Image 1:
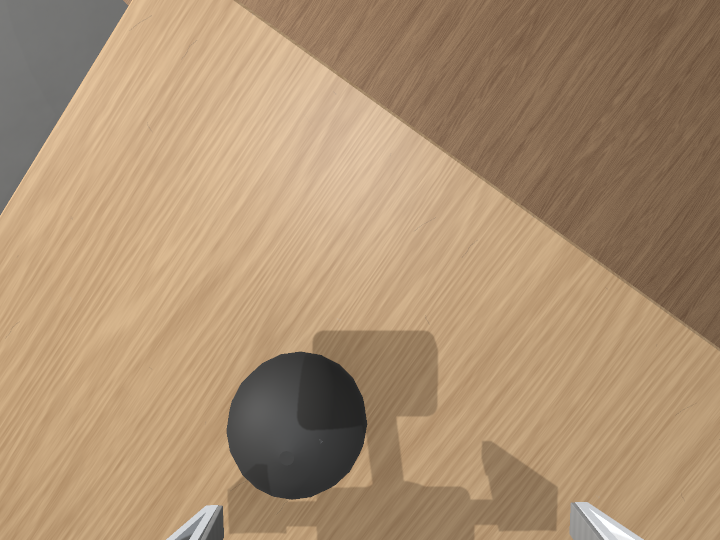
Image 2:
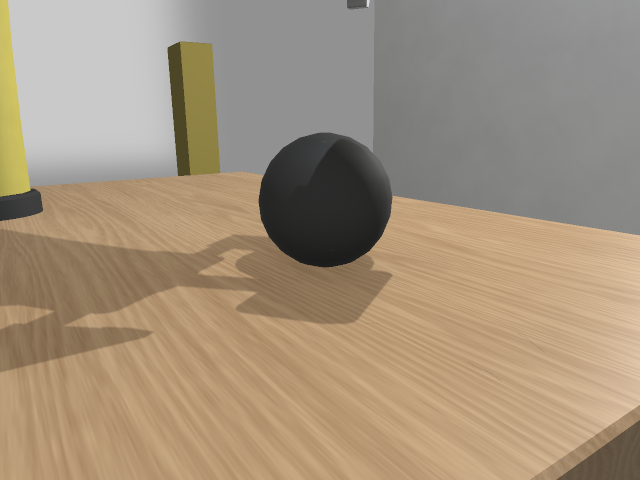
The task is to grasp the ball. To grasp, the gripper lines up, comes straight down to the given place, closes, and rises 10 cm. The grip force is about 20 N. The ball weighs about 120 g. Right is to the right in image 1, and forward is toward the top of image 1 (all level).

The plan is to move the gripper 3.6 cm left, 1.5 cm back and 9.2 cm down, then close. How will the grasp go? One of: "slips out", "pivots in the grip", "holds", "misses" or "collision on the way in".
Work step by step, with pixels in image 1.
Open fingertips: [212, 425] and [410, 424]
Their height above the table: 4.1 cm
Way in: clear.
The fingers overlap it by 3.1 cm from their tips.
Width at the pads: 7.0 cm
Once gripped, the pads press on it about 10° from head-on.
Weight: about 120 g
Center of mass: [298, 421], 0.1 cm horizontally from the middle of where it's gripped
The pads can hold that.
Answer: holds

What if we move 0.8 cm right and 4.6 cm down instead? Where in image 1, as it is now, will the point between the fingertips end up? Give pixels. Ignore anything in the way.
[407, 441]

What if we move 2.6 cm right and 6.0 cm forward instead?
[490, 319]

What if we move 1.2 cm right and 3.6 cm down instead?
[419, 455]

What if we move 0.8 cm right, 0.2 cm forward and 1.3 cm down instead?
[416, 485]

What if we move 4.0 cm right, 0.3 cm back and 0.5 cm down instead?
[525, 517]
